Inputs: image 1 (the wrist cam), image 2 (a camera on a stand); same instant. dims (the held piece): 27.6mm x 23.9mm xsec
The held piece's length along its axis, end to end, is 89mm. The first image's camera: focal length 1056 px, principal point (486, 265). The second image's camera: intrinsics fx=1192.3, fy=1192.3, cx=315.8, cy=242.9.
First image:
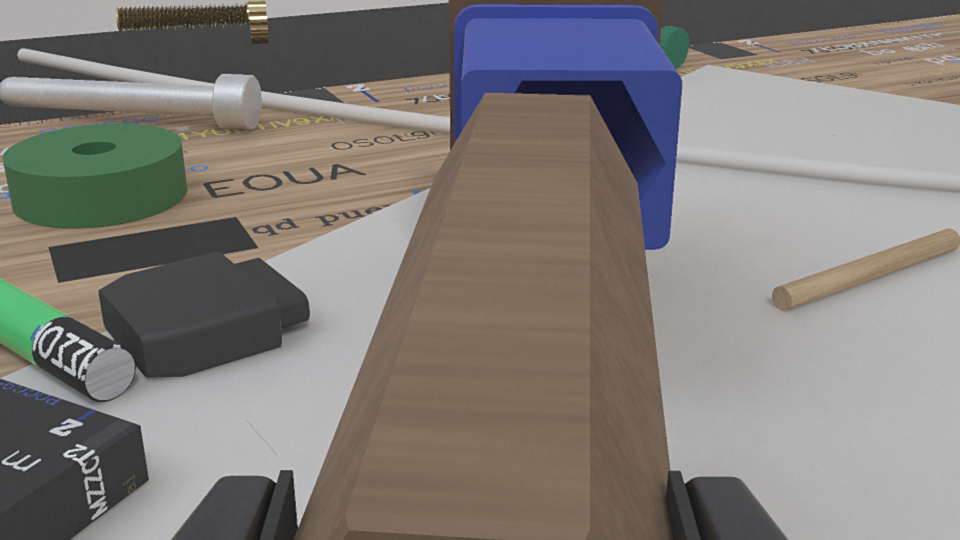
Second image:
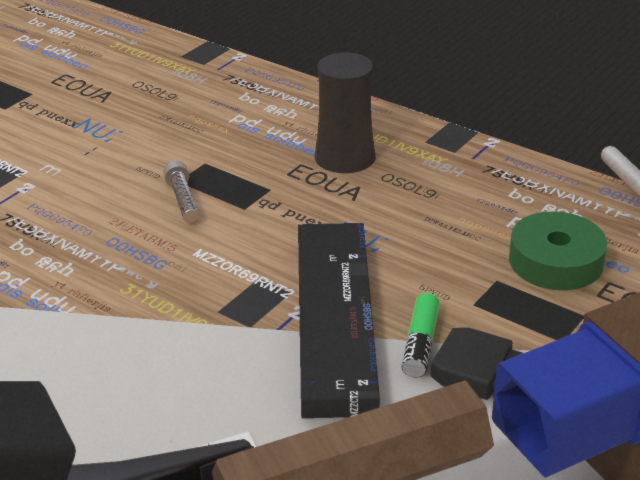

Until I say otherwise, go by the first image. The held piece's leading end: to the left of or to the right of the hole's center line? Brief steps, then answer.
Leading end at (535, 178), hole at (568, 163)
Gap along the axis ≈ 15.6 mm
Pushed straight in, it lands at (530, 142)
Its miss has a component of 33.9 px to the left
Scale that way ≈ 6.66 px/mm
Offset = 33.9 / 6.66 = 5.1 mm
Answer: Left
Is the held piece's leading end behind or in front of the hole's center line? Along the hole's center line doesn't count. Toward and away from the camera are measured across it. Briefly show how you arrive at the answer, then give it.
The first image: leading end at (535, 178), hole at (568, 163)
The second image: leading end at (474, 418), hole at (521, 420)
Let g be the gap along the axis, d the offset away from the first image's camera, and s the offset to the right in the first image
s ≈ -5.1 mm
In the first image it looks 0.9 mm out along the axis: 0.33 g + 0.94 d + 0.04 s = 0.9
In the second image it looks 14.3 mm out along the axis: 0.88 g + 0.31 d - 0.36 s = 14.3
Solving: g = 15.7 mm, d = -4.3 mm
Answer: In front
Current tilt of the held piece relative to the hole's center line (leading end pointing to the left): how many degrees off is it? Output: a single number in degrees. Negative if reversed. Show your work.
Leading end at (535, 178)
50 mm back along its center line: (510, 361)
If it were straight, that would be at (560, 359)
The difference has a component of 48.9 px to the left
At about 10.67 px/mm, that's 48.9 / 10.67 = 4.6 mm
Its rear end leans asin(4.6 / 50) = 5° that way, so its leading end points to the right
Answer: -5
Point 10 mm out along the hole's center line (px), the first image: (574, 186)
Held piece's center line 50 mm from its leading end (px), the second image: (339, 463)
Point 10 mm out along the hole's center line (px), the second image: (497, 430)
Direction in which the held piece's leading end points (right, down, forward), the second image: [0.92, -0.25, 0.30]
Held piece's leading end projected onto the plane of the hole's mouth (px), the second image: (512, 402)
